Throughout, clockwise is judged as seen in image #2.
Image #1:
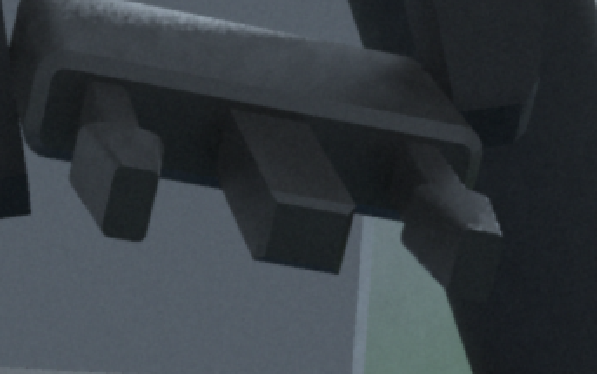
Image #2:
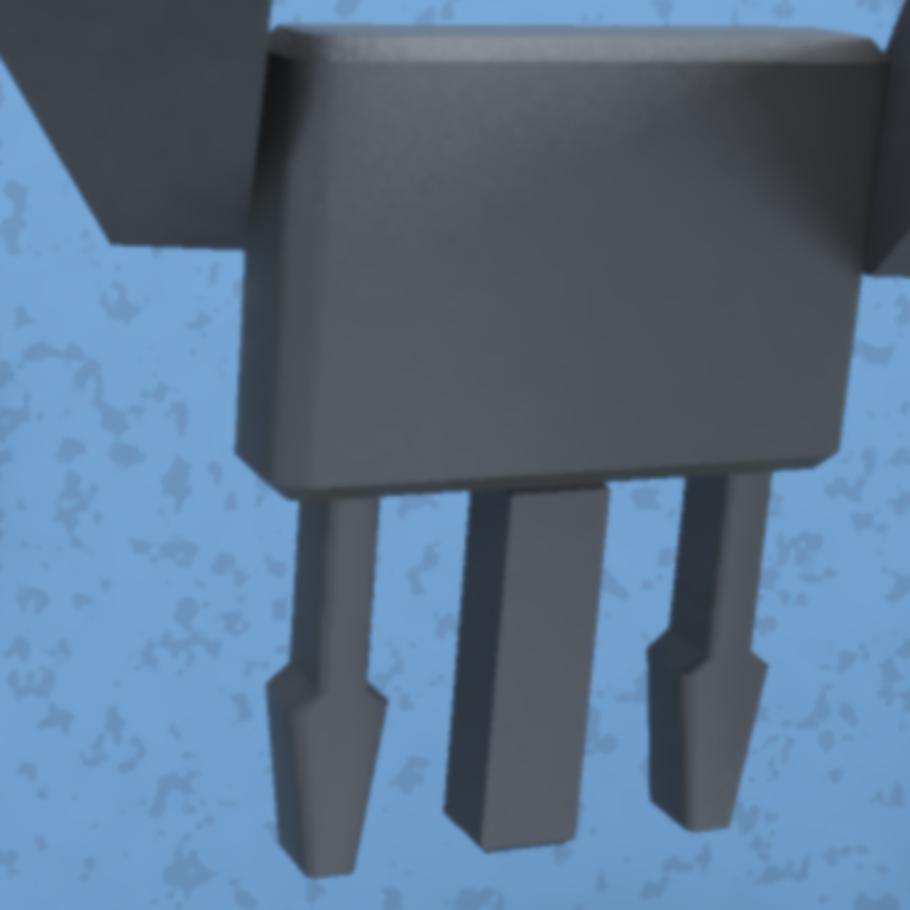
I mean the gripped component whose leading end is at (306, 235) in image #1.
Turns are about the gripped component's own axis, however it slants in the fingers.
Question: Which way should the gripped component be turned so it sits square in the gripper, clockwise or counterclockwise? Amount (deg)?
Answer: Clockwise, 19 degrees

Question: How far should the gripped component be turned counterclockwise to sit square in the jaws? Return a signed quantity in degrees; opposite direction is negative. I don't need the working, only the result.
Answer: -19
